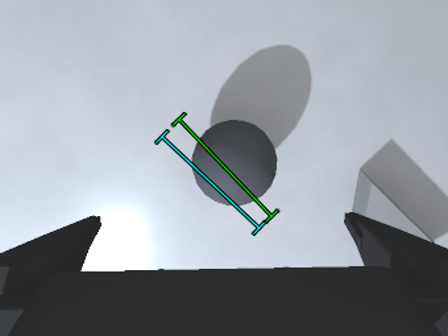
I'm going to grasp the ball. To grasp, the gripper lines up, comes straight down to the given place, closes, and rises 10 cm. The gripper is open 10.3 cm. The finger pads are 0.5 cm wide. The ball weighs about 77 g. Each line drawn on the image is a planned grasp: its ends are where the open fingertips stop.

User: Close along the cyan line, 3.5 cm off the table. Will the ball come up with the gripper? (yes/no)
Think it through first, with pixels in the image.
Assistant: Open fingertips: (162, 136) and (259, 227)
Way in: clear.
The fingers overlap it by 1.9 cm from their tips.
They meet a corner or a slope.
That's too steep for friction to hold.
Answer: no
